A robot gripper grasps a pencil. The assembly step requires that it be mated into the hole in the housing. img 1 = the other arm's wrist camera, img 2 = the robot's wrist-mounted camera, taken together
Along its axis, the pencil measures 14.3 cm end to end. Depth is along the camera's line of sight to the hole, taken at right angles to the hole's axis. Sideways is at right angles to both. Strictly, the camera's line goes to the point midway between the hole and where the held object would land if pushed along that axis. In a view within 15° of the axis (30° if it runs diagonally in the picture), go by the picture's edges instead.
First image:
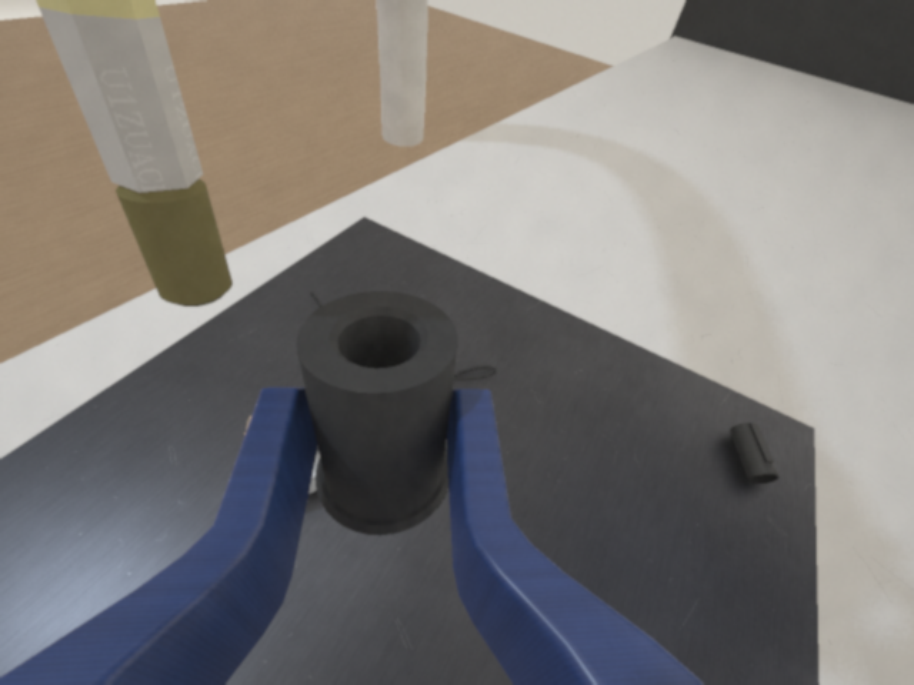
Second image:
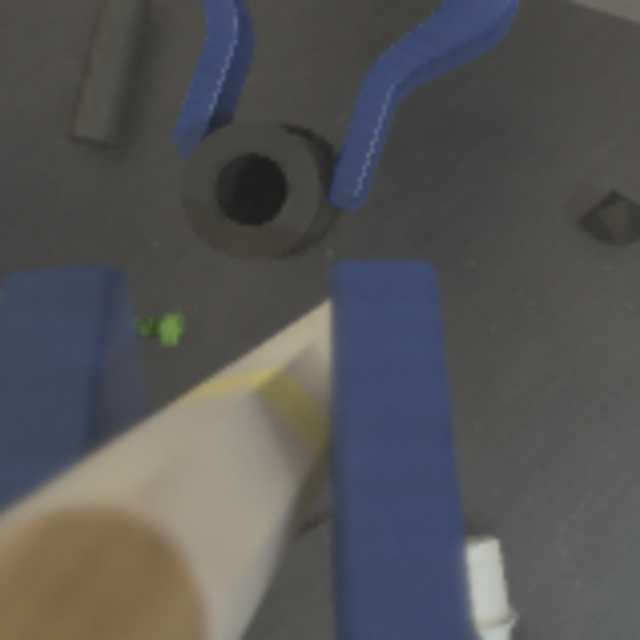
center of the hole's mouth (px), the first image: (379,334)
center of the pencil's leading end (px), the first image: (198,292)
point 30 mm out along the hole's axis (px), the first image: (366,16)
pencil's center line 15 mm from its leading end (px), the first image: (157,170)
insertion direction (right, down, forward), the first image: [-0.09, 0.76, 0.64]
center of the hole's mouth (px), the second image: (250,189)
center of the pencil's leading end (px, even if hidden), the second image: (395,292)
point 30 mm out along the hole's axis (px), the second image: (203,187)
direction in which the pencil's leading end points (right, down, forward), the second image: [0.02, 0.06, 1.00]
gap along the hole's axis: 0 mm
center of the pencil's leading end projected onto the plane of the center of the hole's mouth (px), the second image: (395,292)
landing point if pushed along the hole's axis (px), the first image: (199,294)

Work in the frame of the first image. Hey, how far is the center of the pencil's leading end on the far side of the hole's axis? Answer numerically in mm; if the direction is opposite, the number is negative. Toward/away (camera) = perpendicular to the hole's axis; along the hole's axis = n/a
15

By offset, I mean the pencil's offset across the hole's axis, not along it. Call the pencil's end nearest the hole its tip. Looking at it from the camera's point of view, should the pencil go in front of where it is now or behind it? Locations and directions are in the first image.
front

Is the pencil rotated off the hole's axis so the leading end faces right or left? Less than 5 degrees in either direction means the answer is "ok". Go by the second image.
ok
